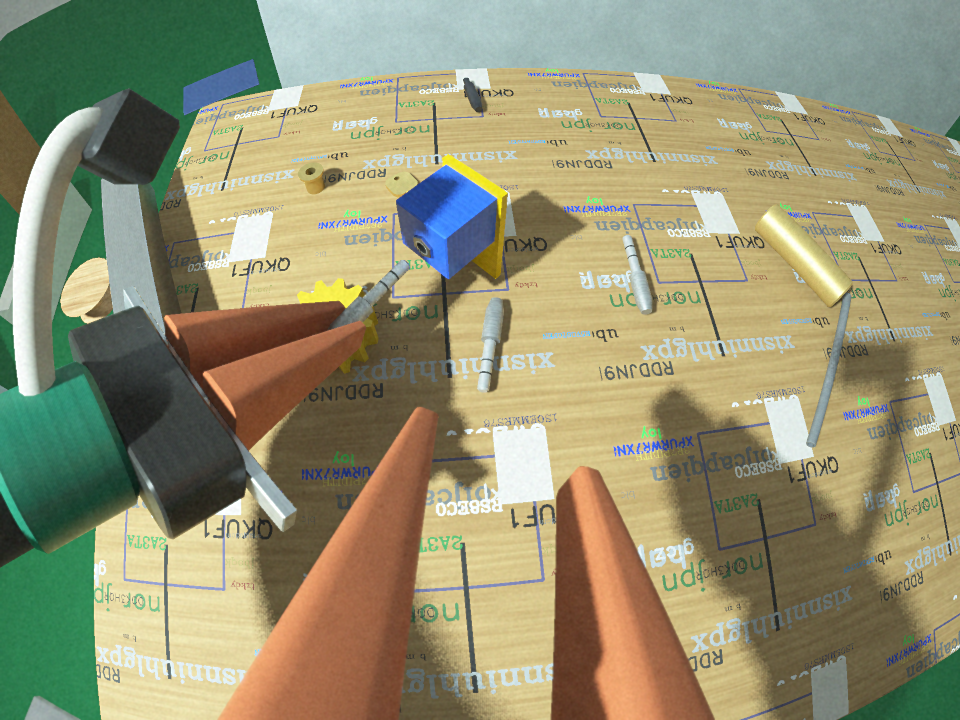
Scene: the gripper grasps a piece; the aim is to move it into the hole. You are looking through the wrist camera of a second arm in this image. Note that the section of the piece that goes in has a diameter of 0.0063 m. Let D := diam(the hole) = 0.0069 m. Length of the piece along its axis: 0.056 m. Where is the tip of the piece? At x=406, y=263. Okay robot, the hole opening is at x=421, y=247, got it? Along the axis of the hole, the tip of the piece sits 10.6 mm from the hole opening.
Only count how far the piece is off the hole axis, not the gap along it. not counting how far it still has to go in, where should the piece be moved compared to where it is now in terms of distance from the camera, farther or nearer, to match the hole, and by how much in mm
nearer, 2 mm
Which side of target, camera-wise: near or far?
Far.
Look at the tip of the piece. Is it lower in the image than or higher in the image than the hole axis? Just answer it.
Lower
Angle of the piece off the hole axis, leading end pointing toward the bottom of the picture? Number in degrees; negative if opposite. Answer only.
-4.8
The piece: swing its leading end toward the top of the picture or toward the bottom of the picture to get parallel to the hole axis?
Down
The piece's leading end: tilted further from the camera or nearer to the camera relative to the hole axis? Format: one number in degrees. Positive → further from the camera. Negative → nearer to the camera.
2.6
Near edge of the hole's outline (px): x=423, y=246
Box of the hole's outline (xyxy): [416, 242, 426, 253]
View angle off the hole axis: 68.2°
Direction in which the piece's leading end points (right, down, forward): [0.61, -0.72, 0.33]
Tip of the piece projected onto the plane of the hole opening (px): x=421, y=250
